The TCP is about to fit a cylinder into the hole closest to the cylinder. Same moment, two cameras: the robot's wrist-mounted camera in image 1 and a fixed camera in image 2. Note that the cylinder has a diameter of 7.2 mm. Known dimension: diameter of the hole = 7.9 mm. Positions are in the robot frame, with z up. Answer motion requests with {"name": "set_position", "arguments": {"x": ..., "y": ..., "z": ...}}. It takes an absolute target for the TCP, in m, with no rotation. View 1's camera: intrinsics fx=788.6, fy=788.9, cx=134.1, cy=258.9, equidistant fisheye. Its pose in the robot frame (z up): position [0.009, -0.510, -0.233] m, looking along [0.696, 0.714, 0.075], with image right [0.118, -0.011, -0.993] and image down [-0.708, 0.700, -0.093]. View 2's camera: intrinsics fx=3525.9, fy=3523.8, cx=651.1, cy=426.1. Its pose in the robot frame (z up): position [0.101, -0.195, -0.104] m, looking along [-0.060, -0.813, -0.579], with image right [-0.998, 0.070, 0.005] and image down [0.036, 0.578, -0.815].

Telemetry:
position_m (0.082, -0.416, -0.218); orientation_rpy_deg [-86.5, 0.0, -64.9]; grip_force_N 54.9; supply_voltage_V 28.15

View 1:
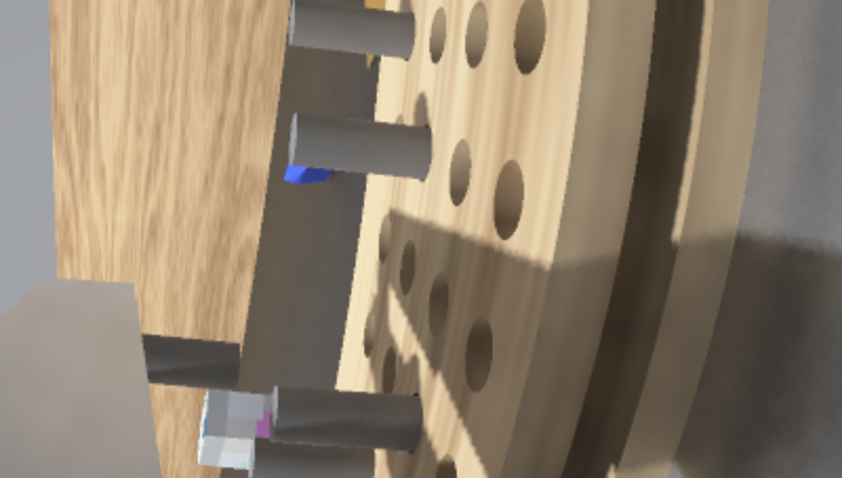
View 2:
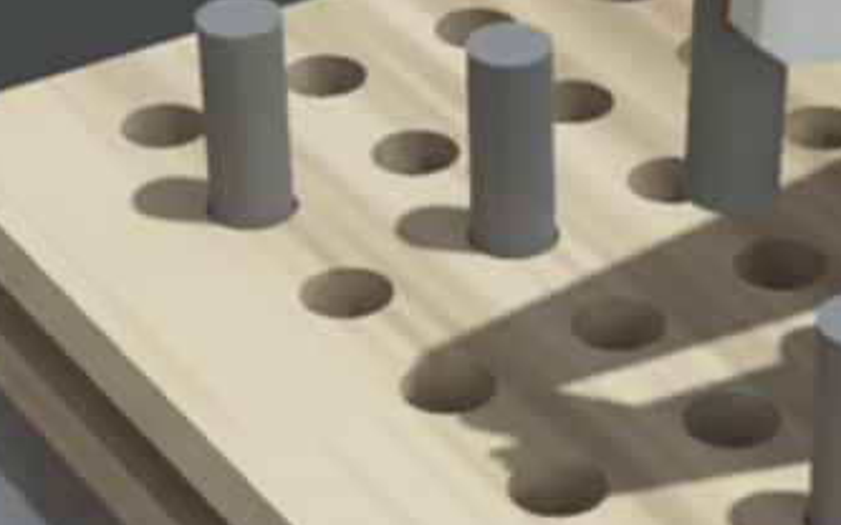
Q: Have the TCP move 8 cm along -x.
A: {"name": "set_position", "arguments": {"x": 0.002, "y": -0.416, "z": -0.218}}
